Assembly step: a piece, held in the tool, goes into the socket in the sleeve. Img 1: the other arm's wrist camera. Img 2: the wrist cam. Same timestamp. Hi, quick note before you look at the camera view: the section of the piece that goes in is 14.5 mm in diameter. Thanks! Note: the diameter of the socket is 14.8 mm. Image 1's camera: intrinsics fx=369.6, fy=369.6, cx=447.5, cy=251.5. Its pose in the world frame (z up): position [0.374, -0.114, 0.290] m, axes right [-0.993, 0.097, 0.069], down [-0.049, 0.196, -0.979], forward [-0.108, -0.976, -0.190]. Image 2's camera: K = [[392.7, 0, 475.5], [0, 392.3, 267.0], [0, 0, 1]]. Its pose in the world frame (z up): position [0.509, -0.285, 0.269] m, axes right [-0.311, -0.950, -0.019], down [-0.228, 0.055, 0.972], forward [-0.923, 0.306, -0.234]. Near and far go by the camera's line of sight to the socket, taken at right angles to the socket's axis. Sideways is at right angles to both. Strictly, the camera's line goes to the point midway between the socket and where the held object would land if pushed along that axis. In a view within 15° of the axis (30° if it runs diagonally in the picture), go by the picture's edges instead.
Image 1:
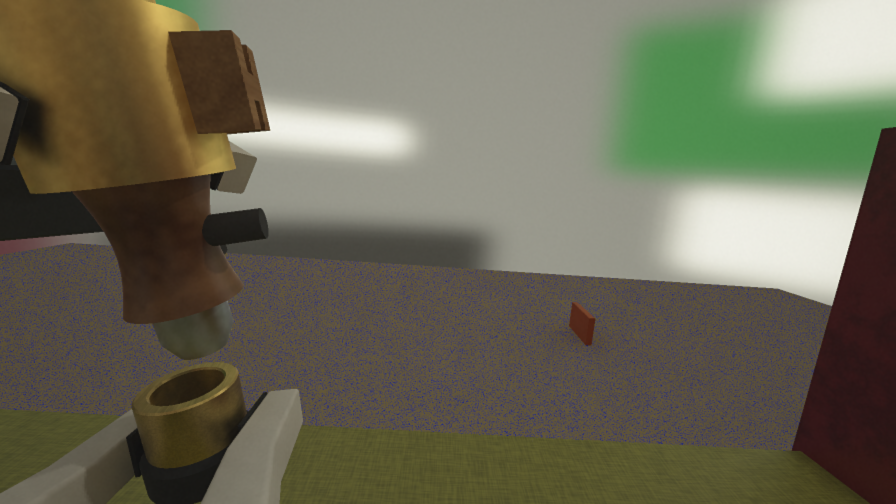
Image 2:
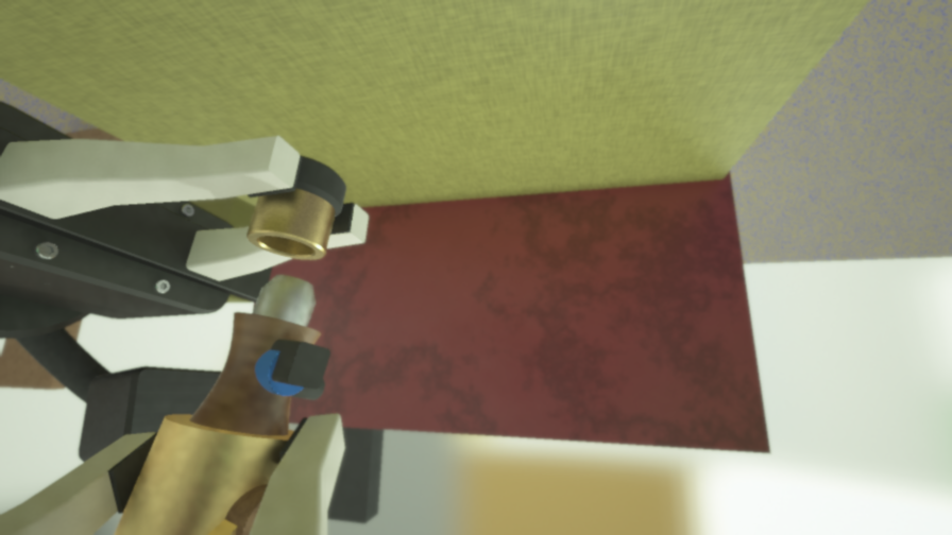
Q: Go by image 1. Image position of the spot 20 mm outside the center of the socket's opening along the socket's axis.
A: (168, 306)
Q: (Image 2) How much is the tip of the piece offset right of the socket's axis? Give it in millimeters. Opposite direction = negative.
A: 4.2
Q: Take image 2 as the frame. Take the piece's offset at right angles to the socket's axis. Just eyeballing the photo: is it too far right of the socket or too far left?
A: It's too far right.
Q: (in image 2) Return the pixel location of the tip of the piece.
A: (294, 281)
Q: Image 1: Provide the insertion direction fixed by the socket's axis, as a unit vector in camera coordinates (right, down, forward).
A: [0.04, 0.97, 0.24]
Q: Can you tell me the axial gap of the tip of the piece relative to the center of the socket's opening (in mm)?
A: 8.7 mm
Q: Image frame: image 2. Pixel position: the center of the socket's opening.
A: (286, 247)
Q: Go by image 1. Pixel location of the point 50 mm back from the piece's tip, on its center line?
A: (127, 123)
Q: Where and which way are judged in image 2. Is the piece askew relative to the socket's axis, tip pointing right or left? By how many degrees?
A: right, 5.0°
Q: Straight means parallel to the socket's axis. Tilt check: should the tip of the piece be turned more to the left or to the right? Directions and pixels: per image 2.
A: left
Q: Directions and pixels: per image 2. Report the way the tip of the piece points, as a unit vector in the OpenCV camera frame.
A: [0.18, -0.92, 0.35]
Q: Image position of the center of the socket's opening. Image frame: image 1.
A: (188, 384)
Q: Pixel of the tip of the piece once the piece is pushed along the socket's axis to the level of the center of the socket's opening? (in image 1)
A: (211, 380)
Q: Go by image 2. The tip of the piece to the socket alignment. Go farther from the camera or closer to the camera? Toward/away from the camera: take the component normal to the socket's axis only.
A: closer
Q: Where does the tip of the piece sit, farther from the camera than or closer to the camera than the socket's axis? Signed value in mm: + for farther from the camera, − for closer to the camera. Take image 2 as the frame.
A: 2.4
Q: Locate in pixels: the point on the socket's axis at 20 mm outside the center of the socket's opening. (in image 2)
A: (267, 315)
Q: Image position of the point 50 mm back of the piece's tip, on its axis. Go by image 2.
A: (224, 473)
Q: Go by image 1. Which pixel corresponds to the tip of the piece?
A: (204, 347)
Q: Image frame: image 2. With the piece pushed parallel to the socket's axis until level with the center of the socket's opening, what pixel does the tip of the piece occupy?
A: (301, 253)
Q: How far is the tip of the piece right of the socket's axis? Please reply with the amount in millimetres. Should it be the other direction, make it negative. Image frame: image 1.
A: 4.6
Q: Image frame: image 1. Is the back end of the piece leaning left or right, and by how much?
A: Left, 4.7°
